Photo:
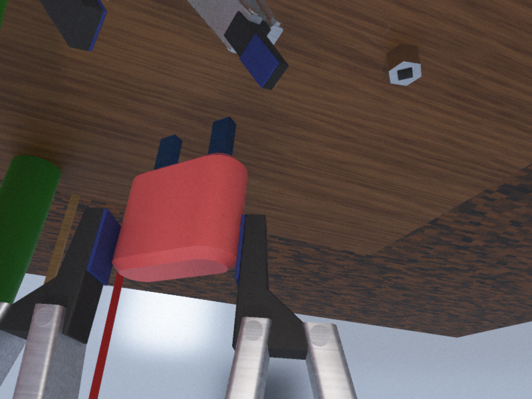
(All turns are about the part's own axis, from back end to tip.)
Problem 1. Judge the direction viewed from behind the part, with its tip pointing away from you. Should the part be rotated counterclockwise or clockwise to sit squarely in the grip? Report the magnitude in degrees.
26° clockwise
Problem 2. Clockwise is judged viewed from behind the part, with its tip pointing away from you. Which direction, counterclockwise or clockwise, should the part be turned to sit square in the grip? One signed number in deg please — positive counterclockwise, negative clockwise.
-26
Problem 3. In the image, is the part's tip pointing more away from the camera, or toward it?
away
